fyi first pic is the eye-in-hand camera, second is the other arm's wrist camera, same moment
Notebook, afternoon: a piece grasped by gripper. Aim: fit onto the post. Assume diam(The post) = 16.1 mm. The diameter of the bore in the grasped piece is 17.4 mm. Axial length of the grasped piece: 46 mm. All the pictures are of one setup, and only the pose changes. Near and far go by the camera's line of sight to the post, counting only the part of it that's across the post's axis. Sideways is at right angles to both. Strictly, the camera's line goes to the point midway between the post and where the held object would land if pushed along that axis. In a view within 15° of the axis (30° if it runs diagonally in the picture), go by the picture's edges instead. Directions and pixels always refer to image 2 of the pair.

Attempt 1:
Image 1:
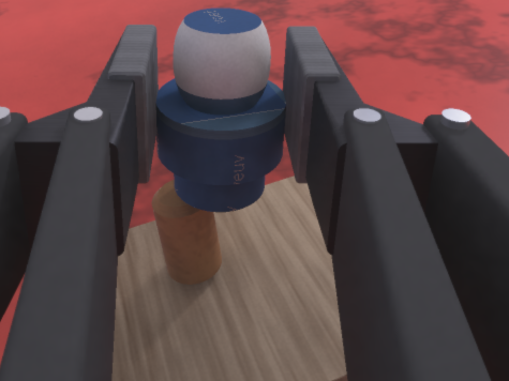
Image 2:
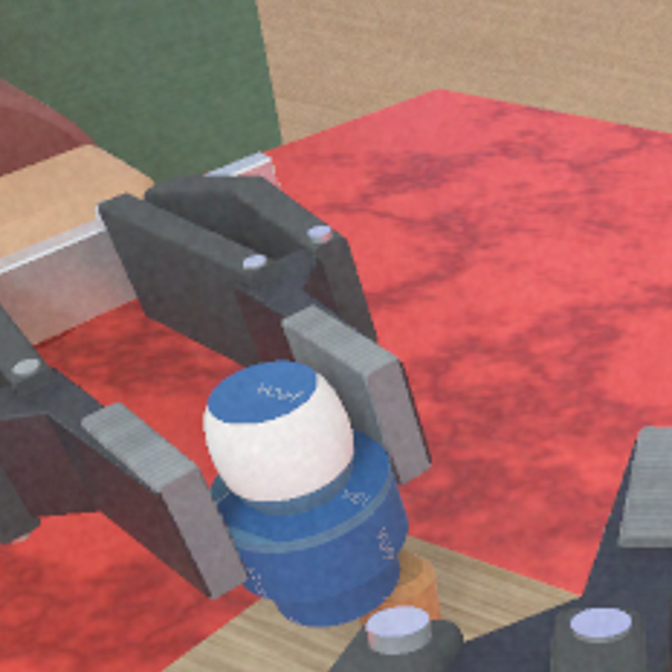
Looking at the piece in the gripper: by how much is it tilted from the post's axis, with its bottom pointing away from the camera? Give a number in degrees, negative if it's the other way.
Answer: +5
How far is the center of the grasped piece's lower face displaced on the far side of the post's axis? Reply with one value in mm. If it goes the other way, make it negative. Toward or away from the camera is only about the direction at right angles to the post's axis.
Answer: -3.8
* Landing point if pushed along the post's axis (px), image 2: [340, 590]

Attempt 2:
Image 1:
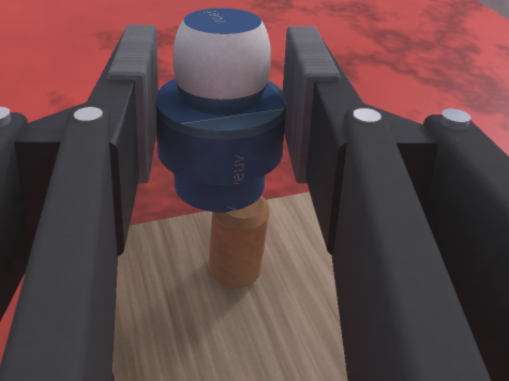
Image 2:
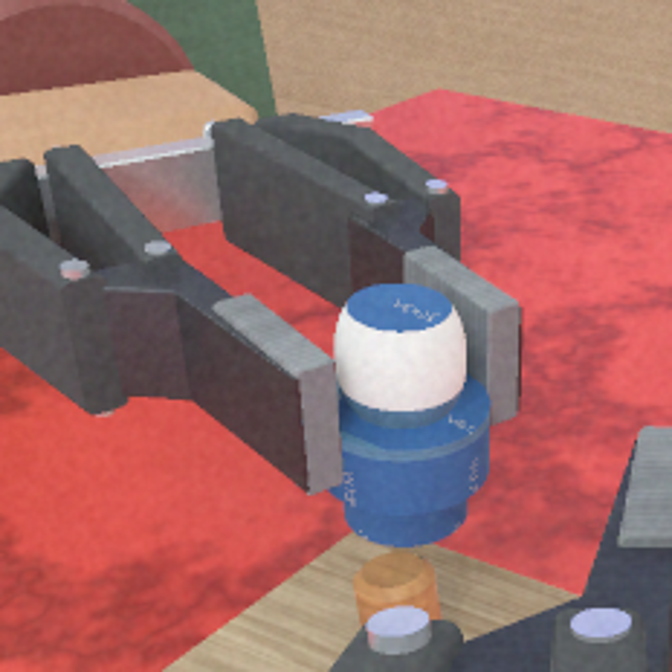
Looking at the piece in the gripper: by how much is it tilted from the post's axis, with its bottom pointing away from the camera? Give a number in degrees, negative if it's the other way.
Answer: +5
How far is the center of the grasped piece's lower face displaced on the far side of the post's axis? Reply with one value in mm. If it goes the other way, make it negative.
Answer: +6.0
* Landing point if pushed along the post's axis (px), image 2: [413, 548]

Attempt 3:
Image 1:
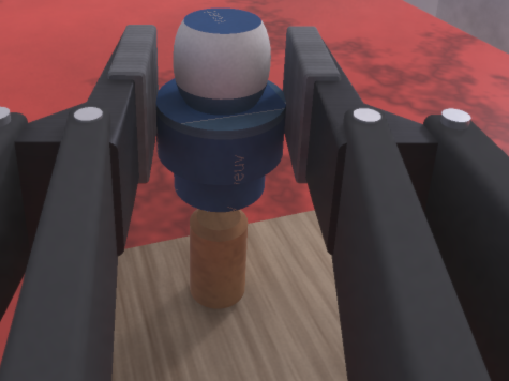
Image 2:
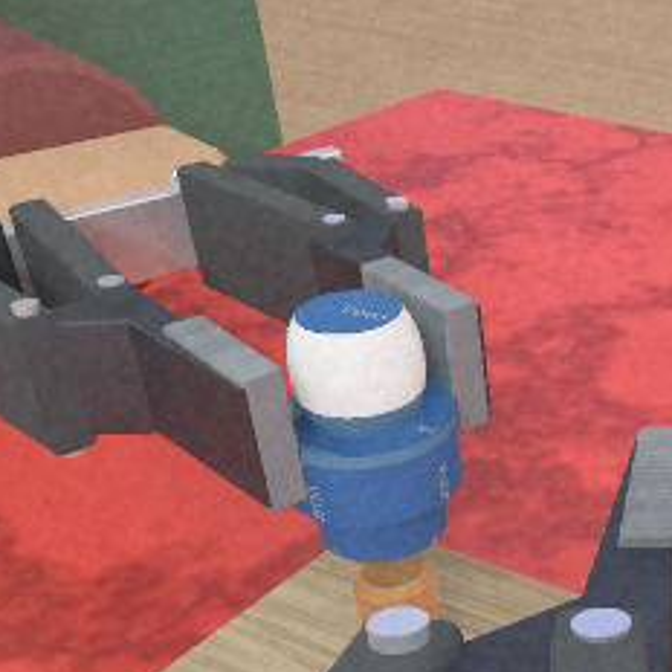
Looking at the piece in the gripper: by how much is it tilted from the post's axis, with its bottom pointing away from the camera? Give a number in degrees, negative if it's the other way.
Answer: 0
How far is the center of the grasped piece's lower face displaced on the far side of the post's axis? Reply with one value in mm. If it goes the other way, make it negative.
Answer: 0.0
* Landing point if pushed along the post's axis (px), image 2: [392, 569]

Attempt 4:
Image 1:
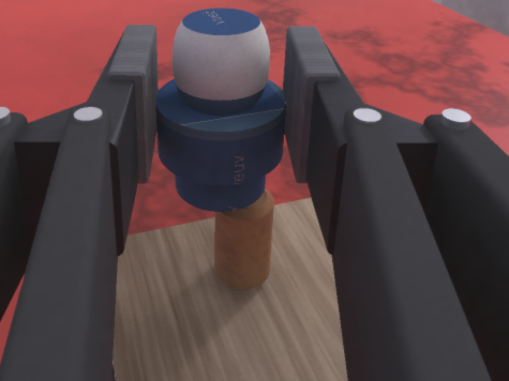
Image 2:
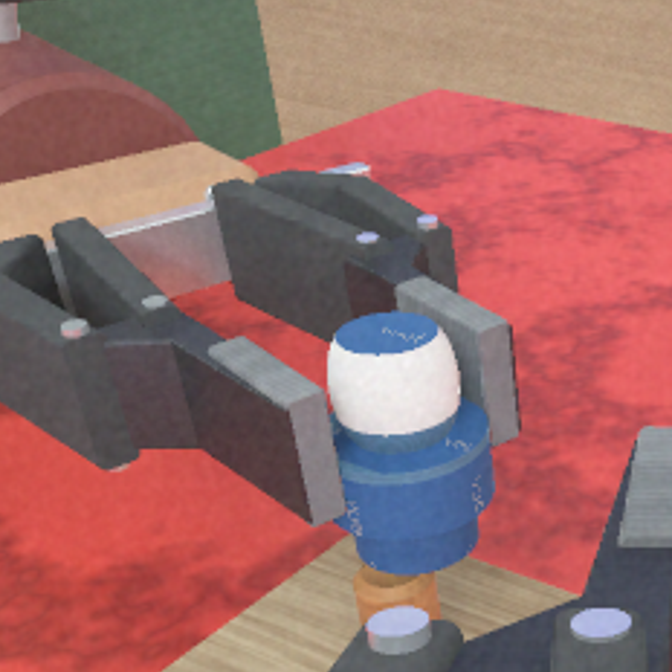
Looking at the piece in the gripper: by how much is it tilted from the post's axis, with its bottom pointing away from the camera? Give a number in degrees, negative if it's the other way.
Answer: -1
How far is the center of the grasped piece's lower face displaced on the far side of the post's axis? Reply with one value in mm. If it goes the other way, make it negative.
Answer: +3.1
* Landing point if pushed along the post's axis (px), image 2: [421, 555]

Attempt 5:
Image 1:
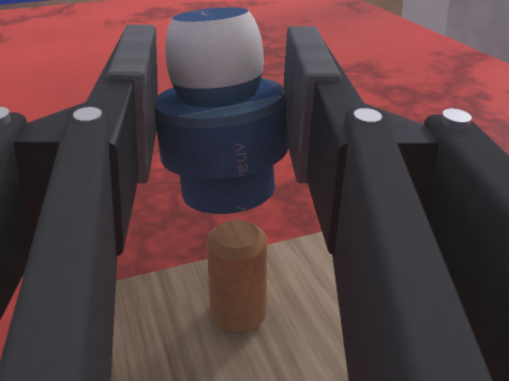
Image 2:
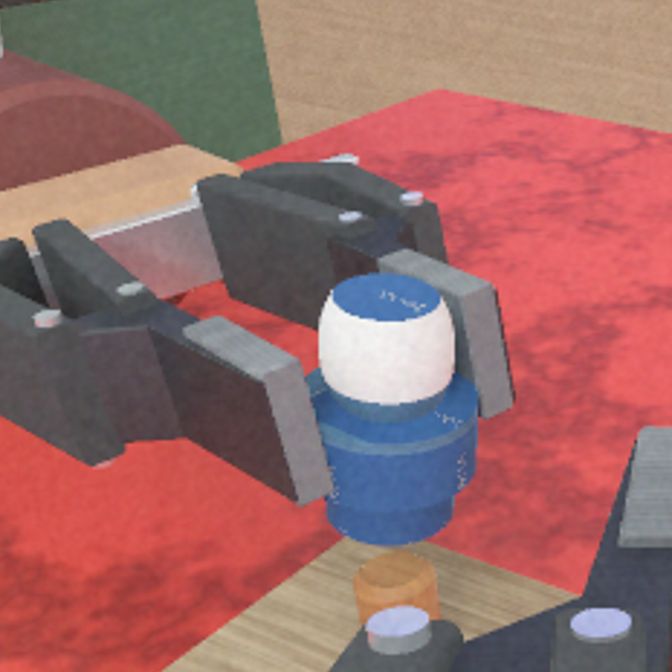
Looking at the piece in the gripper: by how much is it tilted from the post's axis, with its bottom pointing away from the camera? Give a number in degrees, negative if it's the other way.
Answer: +4
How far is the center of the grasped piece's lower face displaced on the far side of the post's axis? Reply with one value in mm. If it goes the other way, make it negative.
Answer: +1.2
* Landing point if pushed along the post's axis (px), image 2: [399, 564]
